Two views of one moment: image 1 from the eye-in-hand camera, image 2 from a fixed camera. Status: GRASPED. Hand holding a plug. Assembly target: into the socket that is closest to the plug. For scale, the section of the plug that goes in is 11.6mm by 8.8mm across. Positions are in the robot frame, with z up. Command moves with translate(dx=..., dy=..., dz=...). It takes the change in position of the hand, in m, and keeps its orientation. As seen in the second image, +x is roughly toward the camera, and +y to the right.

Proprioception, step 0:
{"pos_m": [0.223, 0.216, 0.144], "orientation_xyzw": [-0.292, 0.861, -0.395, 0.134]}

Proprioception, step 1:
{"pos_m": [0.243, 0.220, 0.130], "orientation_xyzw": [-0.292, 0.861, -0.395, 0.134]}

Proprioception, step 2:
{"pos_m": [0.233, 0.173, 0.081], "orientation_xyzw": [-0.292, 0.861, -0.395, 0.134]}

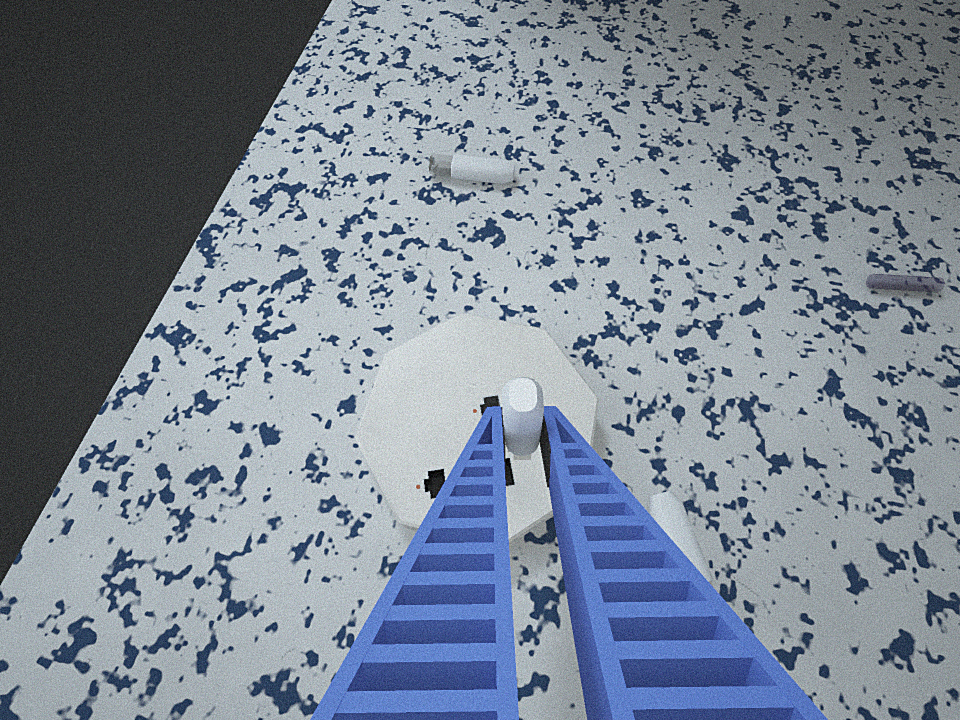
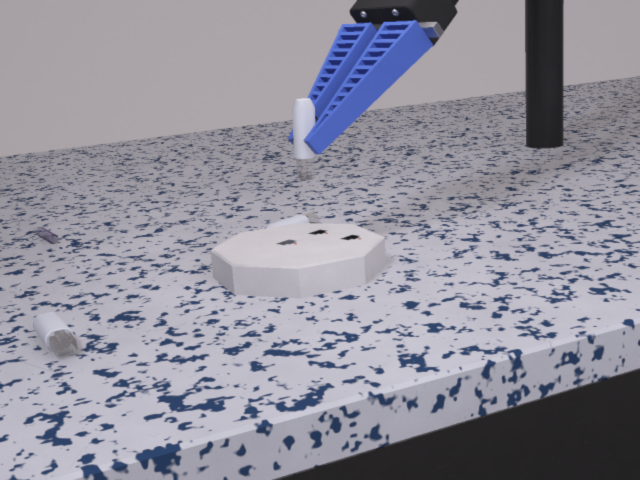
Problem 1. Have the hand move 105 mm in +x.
translate(dx=0.105, dy=0.000, dz=0.000)
